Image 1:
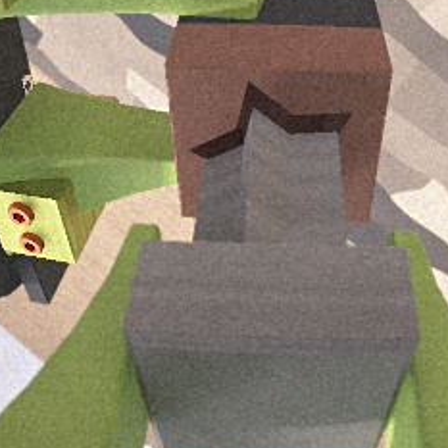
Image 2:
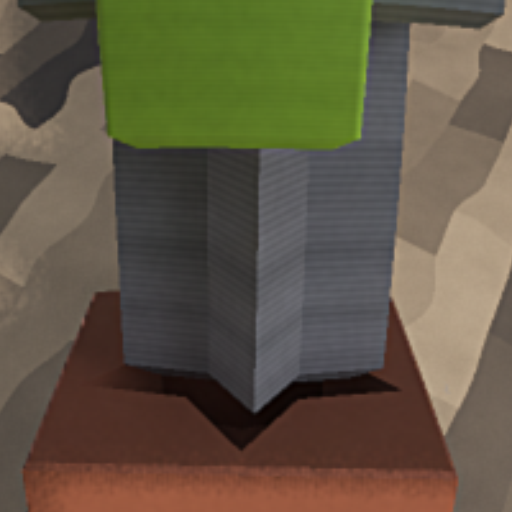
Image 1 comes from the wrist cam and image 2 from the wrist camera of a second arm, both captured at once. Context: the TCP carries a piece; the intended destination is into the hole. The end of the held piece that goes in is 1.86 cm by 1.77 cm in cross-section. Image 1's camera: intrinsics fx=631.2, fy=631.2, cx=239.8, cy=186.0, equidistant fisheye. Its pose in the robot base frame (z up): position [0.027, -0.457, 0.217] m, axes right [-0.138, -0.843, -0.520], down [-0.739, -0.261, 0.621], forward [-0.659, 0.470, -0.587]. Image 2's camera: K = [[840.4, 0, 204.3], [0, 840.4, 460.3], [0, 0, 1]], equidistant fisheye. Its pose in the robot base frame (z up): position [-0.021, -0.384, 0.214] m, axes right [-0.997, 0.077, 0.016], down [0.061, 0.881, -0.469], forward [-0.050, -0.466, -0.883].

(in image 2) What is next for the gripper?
It's lined up and straight, so guide it straight in.

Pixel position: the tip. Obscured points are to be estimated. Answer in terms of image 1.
[276, 158]

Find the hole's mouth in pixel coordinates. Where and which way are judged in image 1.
[276, 152]

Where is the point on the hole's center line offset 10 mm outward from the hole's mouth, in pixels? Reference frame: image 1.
[275, 204]

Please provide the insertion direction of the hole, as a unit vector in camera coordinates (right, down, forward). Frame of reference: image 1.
[0.06, -0.68, 0.73]

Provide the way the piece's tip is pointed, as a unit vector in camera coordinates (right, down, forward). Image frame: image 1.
[0.06, -0.68, 0.73]

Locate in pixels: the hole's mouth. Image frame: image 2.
[242, 362]

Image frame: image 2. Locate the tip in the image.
[253, 361]

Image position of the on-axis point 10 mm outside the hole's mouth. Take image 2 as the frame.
[244, 236]

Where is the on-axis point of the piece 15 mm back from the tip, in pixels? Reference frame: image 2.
[256, 165]

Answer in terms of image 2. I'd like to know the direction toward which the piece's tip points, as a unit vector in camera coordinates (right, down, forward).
[0.01, 0.83, 0.56]

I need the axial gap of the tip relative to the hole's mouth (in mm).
0.2 mm

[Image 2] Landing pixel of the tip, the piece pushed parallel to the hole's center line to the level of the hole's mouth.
[253, 362]

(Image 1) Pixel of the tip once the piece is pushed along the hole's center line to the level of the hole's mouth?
[276, 157]

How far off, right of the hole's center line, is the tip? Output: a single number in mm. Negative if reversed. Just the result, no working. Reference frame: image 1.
-0.1

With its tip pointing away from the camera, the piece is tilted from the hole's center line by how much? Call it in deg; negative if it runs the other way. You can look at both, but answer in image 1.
0
